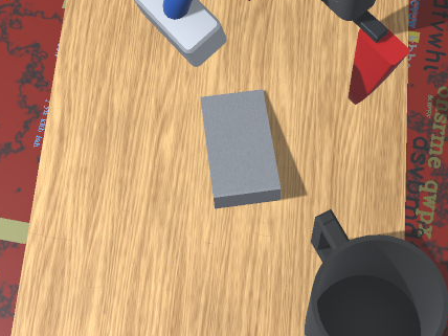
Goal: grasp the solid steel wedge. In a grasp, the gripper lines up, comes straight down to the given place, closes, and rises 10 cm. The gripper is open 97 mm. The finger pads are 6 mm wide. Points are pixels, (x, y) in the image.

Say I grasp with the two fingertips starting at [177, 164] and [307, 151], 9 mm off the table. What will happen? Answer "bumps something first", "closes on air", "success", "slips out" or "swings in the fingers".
success
